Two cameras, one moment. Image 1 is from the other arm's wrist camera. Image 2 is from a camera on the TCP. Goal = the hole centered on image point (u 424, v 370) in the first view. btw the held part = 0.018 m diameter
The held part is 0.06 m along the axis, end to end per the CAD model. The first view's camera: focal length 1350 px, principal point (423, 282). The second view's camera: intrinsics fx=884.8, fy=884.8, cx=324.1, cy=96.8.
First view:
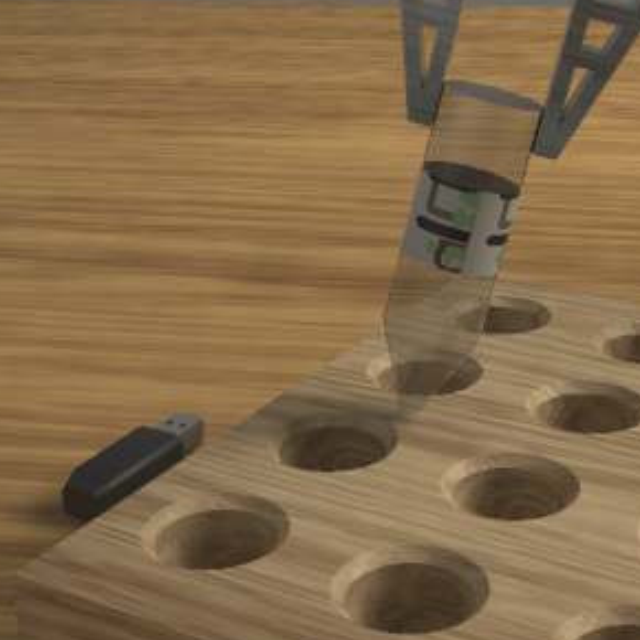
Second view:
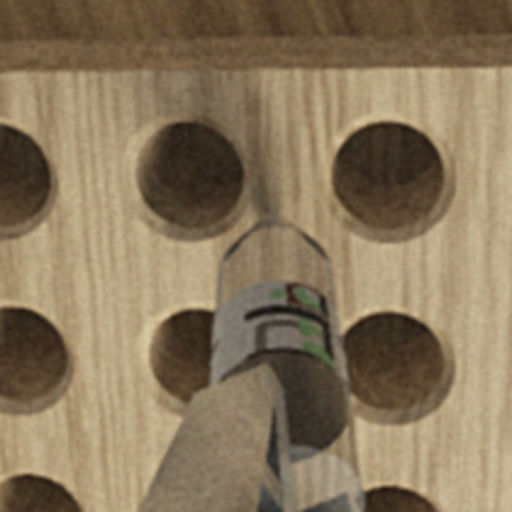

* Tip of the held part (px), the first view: (409, 407)
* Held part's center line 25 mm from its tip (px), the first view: (442, 283)
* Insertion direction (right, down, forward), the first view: [0.00, 0.94, 0.34]
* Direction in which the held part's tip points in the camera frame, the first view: [-0.24, 0.92, 0.30]
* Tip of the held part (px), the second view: (273, 222)
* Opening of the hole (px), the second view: (387, 178)
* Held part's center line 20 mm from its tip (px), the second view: (275, 291)
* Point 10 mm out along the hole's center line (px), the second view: (386, 197)
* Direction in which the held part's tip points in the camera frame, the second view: [-0.07, -0.39, 0.92]
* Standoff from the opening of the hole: 2 mm
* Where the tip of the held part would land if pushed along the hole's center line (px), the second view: (274, 219)
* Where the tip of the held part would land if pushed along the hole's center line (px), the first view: (409, 416)

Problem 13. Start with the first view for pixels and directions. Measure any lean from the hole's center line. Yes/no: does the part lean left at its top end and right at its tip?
no

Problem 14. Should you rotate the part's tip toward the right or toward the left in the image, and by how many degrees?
Toward the right, 14°

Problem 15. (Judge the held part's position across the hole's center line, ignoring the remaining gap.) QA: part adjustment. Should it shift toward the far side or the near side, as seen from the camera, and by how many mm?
Far side, 21 mm

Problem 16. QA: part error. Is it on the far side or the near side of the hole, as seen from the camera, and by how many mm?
Near side, 21 mm

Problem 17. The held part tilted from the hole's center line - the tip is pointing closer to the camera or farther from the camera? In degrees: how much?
2° closer

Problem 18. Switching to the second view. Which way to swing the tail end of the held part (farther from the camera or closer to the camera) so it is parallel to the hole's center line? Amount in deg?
9° closer

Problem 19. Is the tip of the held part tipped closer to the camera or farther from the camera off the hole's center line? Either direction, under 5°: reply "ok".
Closer
